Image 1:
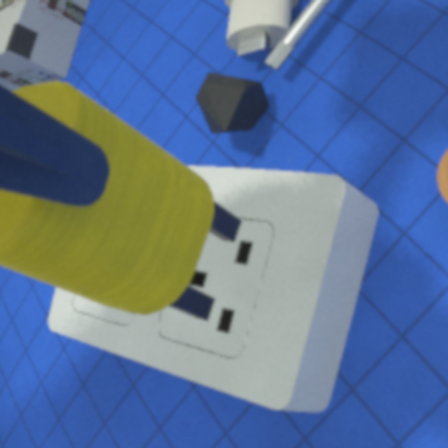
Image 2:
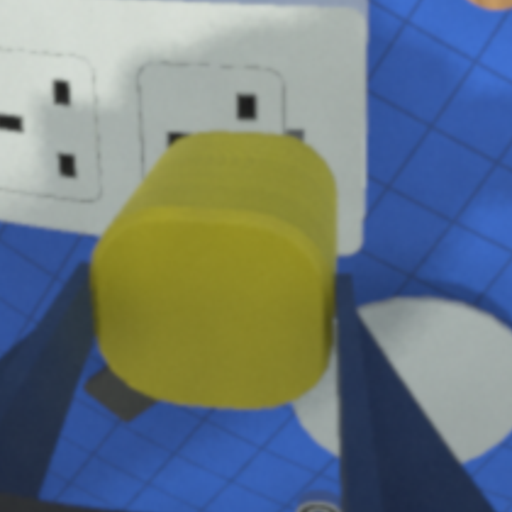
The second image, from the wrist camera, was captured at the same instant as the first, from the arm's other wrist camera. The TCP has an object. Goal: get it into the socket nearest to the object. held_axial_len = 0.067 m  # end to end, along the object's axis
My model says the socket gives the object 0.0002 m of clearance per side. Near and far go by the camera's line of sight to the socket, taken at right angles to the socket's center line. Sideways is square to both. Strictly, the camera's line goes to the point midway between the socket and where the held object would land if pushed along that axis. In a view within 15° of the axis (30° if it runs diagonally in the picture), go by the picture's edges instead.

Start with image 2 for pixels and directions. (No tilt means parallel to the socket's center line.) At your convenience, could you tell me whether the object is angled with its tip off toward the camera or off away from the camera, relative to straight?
Away
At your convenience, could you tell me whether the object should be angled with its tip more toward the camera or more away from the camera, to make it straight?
Toward
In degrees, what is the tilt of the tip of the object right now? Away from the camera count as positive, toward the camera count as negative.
+6.7°
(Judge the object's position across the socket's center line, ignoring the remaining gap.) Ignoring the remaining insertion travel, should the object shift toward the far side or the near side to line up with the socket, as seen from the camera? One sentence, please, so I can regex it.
It should shift toward the far side.
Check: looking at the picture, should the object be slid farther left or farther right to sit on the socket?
Farther left
